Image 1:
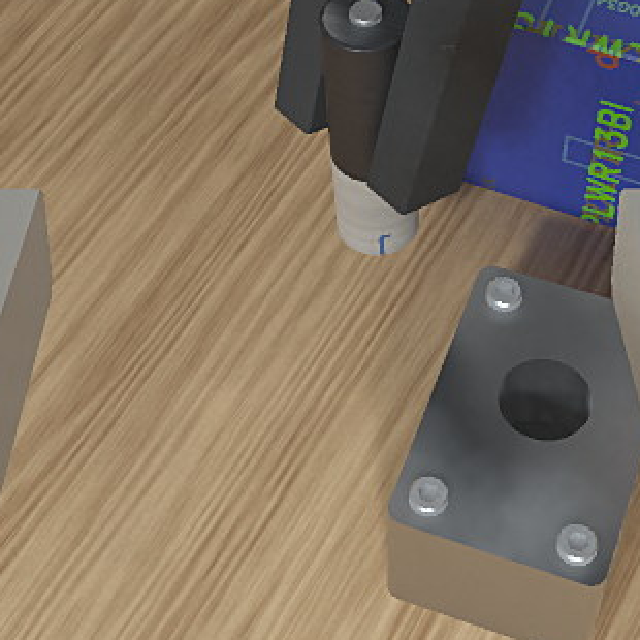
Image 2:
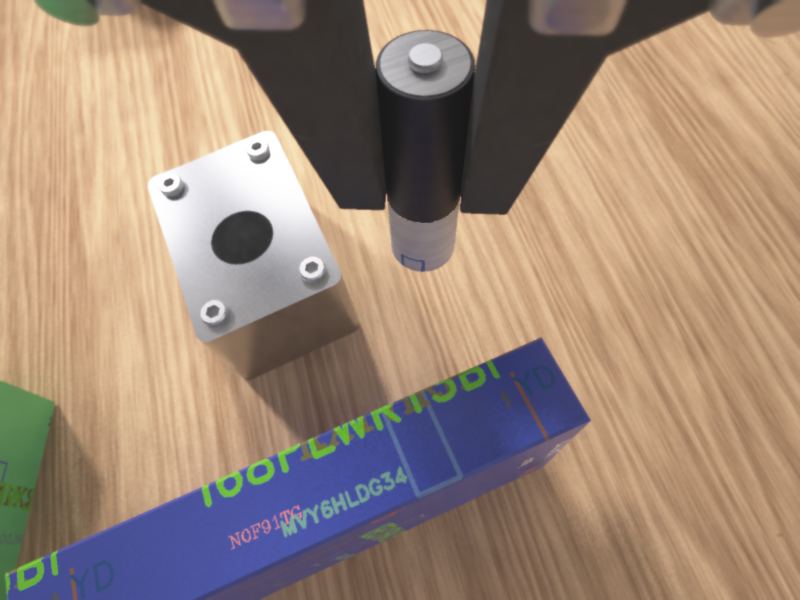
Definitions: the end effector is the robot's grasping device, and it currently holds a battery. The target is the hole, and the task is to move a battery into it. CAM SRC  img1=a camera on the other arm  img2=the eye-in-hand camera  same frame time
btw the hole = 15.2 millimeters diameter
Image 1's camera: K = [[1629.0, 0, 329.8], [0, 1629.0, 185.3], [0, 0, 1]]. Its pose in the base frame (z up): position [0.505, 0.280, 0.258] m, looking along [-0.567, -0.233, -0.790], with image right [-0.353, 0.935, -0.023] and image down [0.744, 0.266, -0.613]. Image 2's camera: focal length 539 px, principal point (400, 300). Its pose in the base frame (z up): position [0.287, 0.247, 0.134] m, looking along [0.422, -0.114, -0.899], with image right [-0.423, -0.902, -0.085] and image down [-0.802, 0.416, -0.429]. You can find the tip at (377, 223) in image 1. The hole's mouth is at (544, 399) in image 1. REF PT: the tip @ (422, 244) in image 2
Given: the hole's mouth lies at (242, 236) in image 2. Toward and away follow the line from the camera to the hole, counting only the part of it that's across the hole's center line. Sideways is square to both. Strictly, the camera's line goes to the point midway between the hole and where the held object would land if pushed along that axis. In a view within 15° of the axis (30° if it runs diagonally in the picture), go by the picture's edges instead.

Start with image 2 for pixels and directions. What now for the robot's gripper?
Tilt the battery's back end 3 deg left, pivoting on its tip. Shift the battery 38 mm left and 20 mm away from the camera. Then guide it straight in.
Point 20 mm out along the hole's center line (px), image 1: (555, 332)
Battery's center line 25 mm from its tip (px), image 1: (372, 127)
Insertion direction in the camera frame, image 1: [0.02, 0.61, 0.79]
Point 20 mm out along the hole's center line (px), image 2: (208, 185)
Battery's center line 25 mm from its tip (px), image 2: (423, 174)
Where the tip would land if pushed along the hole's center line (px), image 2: (423, 248)
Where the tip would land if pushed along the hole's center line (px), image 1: (377, 228)

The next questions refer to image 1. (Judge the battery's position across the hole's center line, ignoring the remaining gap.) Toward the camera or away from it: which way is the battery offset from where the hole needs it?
Away

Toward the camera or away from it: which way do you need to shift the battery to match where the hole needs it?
Toward
